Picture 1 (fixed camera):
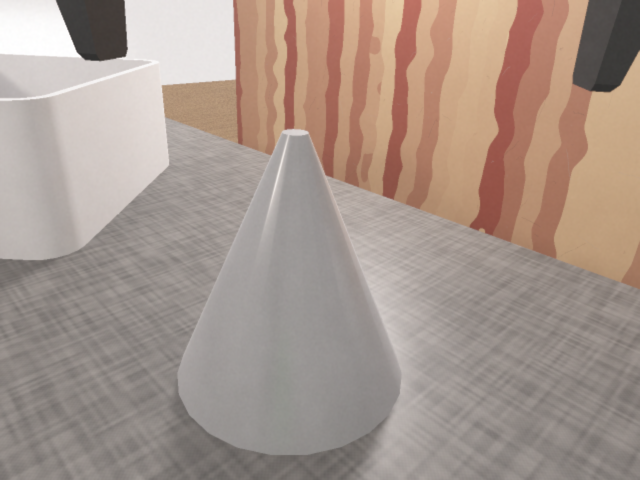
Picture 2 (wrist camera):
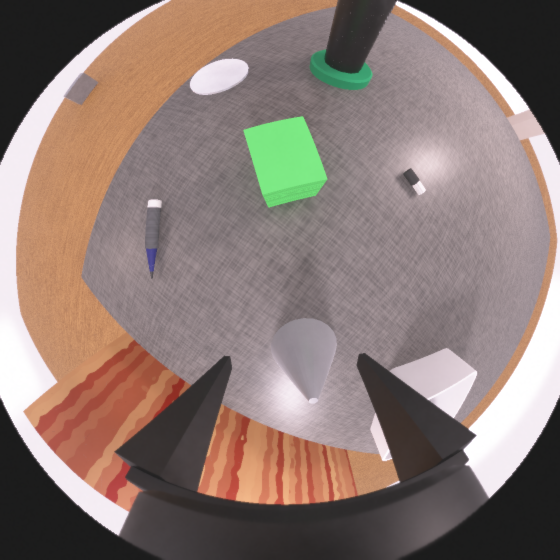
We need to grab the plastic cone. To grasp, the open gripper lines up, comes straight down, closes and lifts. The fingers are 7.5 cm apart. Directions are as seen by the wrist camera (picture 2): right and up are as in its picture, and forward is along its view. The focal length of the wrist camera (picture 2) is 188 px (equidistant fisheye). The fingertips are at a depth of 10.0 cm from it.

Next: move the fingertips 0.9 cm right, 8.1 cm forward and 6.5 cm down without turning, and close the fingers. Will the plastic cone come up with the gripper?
No

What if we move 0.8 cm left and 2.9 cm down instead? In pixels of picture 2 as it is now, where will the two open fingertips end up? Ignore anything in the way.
(224, 399) and (340, 399)

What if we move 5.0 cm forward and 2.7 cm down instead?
(247, 366) and (332, 365)

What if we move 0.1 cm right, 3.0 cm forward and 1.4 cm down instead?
(243, 362) and (341, 360)

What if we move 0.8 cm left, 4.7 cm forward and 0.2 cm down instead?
(235, 339) and (326, 339)

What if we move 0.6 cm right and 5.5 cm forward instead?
(253, 335) and (339, 334)

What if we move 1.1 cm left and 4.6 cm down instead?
(222, 417) and (332, 419)

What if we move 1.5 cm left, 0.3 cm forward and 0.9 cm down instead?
(211, 370) and (332, 372)

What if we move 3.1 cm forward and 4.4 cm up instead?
(239, 285) and (344, 284)
